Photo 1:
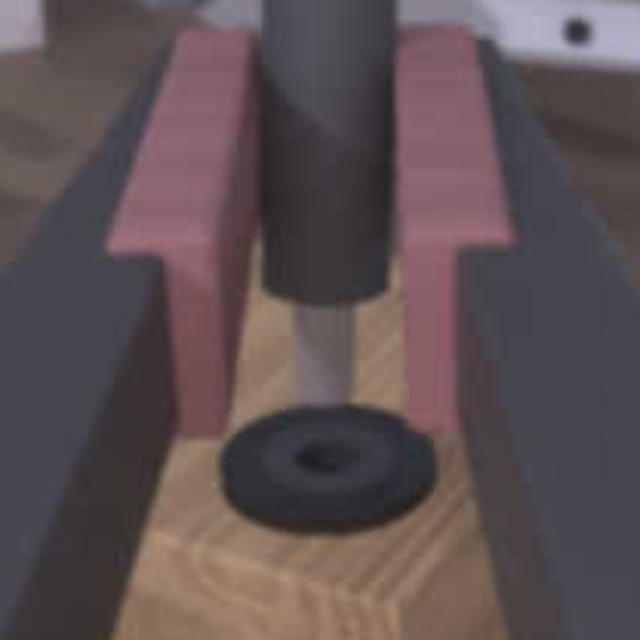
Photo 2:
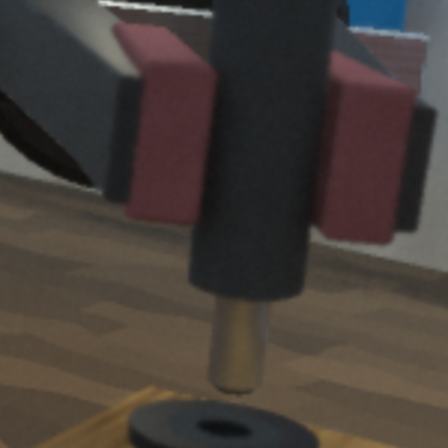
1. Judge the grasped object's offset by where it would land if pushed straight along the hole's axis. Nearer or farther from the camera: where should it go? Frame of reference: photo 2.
farther
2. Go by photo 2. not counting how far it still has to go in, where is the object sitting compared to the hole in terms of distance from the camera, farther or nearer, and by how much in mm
nearer, 1.6 mm
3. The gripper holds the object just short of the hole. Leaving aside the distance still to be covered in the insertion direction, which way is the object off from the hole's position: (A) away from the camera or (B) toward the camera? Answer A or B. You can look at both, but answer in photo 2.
B
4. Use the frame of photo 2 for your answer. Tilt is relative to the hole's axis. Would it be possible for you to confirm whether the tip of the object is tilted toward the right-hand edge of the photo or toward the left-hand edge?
It is tilted toward the right-hand edge.
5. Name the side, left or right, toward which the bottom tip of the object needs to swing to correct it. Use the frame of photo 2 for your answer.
left
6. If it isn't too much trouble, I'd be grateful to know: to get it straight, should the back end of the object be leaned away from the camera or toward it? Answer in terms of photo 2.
Away
